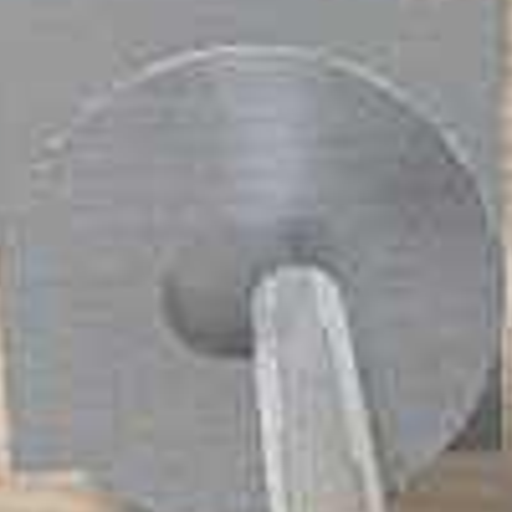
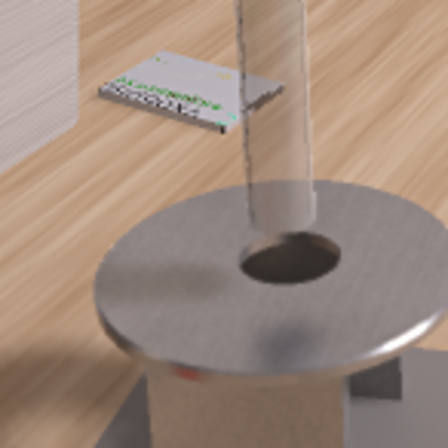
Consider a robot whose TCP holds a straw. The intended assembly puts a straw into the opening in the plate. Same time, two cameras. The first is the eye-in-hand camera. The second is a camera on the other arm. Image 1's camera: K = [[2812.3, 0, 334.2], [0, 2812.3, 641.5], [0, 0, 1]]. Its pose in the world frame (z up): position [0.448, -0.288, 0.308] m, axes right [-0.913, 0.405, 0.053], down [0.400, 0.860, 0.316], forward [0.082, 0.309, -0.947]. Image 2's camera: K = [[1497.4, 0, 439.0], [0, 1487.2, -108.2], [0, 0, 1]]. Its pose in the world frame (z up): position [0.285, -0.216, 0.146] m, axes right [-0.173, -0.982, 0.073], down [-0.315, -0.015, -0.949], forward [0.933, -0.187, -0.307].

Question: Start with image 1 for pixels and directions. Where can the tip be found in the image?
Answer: (297, 311)

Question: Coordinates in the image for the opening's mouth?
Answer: (235, 296)

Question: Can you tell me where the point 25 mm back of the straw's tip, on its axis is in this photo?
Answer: (309, 393)

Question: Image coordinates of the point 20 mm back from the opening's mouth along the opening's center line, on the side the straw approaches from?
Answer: (240, 357)

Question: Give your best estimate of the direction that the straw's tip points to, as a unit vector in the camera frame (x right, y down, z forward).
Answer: [-0.06, -0.40, 0.92]

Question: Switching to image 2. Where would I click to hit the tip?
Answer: (280, 218)

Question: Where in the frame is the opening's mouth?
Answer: (289, 257)

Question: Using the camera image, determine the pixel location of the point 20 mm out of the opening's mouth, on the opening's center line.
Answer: (283, 126)

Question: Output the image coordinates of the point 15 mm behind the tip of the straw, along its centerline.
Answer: (275, 115)

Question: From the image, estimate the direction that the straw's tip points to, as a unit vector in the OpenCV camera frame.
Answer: [0.01, 0.96, 0.29]

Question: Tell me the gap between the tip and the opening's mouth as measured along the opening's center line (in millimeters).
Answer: 9

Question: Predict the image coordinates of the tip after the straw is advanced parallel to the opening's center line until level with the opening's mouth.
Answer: (284, 280)

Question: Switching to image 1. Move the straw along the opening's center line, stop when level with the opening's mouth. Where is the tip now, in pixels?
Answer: (293, 283)

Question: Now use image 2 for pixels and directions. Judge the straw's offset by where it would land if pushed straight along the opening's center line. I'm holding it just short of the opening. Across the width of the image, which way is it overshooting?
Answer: To the left.

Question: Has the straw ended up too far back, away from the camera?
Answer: No

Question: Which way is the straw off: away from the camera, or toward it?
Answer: toward

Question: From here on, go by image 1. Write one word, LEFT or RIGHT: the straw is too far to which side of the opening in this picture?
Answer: RIGHT

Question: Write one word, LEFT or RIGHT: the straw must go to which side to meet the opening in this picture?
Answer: LEFT
